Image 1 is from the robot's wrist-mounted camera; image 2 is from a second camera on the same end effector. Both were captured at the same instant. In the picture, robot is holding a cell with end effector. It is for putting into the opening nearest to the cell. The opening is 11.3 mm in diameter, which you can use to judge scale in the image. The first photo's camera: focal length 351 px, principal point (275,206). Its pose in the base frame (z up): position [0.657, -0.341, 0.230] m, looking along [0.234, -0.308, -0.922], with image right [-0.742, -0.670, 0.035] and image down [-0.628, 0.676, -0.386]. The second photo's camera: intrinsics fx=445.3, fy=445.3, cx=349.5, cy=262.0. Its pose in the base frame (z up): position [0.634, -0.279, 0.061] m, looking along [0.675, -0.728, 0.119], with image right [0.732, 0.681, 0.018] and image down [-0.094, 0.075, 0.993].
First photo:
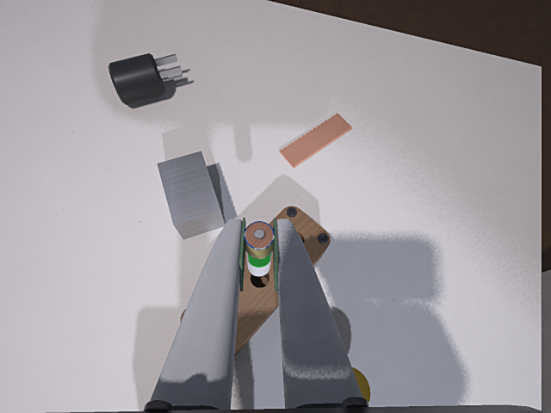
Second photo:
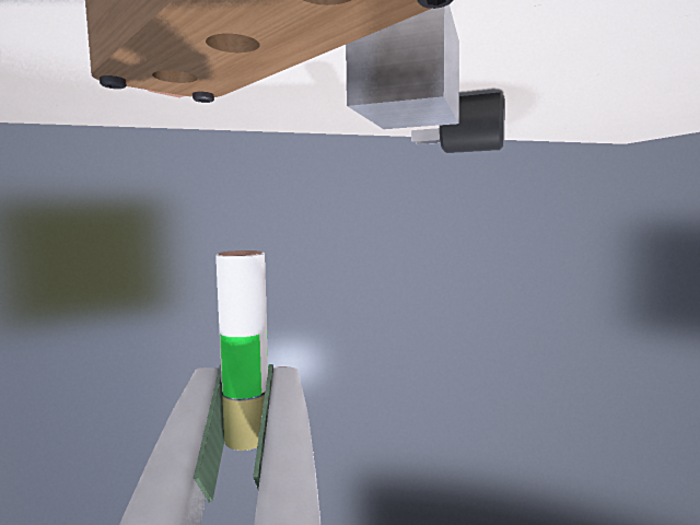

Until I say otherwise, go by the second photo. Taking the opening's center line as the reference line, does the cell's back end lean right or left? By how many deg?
0°

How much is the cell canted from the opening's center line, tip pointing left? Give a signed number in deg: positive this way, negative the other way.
0

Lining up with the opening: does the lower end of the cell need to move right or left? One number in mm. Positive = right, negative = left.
0.5

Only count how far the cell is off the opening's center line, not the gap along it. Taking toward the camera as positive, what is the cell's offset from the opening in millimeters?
2.8 mm

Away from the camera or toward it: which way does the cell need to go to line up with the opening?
away
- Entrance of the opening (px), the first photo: (259,278)
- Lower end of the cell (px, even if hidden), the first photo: (259,265)
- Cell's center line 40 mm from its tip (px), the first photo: (259,238)
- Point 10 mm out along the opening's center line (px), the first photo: (259,274)
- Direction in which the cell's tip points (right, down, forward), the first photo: [-0.05, 0.39, 0.92]
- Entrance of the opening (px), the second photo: (233,43)
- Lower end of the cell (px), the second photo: (240,252)
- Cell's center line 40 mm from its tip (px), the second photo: (247,423)
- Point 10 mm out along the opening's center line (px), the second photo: (235,91)
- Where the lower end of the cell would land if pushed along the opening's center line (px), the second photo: (230,38)
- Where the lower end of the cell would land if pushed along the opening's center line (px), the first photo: (259,283)

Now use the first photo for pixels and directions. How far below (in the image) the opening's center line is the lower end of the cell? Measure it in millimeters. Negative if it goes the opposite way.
2.9

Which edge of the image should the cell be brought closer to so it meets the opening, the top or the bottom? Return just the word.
top

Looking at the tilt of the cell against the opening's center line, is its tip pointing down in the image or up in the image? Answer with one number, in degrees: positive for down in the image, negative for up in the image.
0
